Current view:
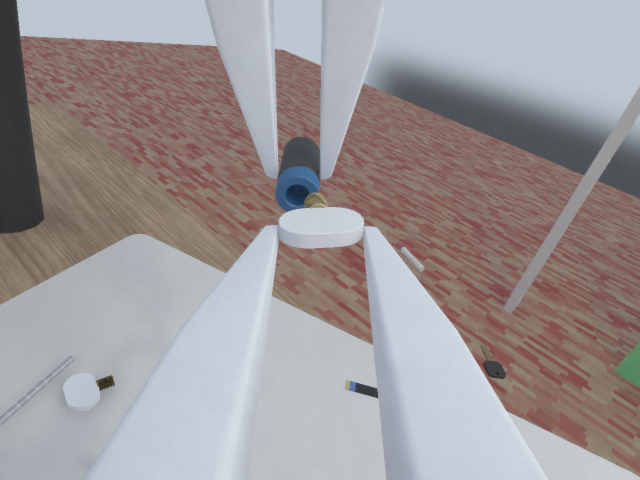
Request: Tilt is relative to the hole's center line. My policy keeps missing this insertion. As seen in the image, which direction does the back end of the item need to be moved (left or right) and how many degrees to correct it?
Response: Left, 6 degrees

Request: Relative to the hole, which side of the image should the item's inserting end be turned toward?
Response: Right

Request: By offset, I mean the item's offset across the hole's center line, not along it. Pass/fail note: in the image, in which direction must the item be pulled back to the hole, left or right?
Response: Left

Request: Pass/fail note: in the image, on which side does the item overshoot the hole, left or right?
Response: Right

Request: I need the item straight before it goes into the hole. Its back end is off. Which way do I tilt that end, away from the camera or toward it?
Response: Away from the camera.

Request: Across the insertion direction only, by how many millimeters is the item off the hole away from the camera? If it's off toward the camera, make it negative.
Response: -1.5 mm

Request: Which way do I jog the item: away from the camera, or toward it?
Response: away
